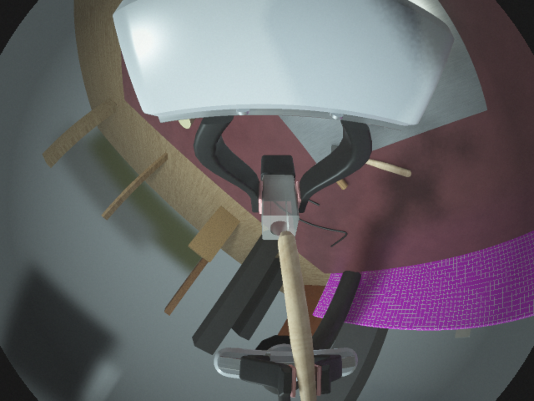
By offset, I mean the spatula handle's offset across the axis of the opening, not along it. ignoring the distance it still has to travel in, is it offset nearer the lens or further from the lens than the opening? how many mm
nearer the lens, 10.3 mm
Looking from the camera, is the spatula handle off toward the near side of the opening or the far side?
Near side
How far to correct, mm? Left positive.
3.1 mm
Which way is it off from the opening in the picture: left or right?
Right
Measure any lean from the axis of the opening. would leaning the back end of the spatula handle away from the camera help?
no
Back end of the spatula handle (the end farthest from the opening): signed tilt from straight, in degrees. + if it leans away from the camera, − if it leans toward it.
4°
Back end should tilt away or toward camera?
toward
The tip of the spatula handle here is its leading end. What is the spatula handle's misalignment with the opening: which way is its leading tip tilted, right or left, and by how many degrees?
Left, 5 degrees
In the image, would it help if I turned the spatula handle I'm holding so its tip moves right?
Yes
